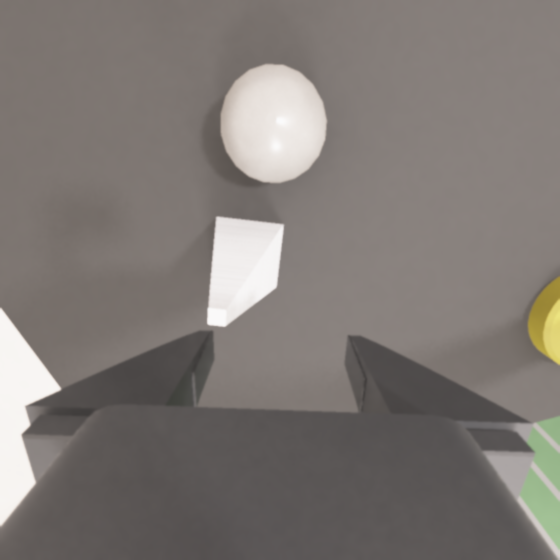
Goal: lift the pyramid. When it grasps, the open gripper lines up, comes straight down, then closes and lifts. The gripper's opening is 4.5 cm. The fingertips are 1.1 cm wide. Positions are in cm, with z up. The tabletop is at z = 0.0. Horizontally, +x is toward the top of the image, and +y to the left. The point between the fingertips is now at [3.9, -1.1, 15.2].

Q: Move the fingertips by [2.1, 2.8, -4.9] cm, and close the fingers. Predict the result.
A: The fingers miss it, and close on air.
